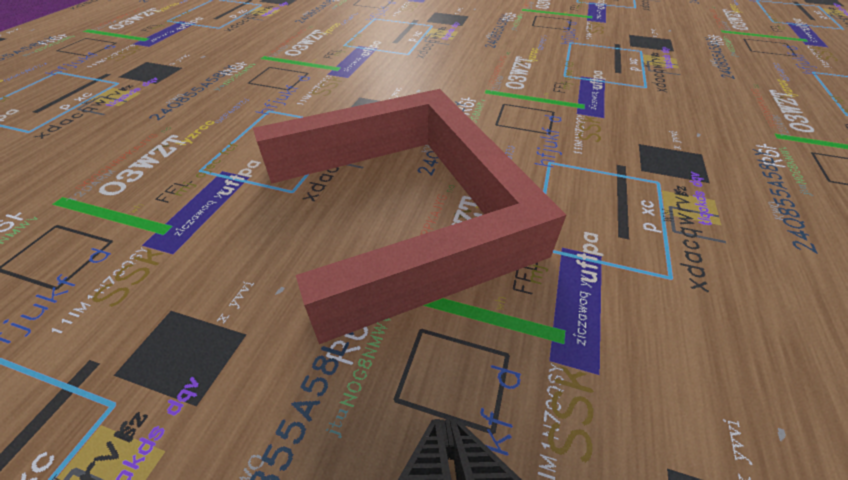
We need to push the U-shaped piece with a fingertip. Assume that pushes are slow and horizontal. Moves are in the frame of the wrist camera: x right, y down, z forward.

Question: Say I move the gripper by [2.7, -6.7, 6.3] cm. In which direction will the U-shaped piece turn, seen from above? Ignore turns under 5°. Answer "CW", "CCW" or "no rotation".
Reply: CCW

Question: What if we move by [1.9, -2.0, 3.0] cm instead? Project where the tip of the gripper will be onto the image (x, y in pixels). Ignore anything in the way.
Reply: [484, 351]

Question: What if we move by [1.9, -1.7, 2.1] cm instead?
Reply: [486, 364]
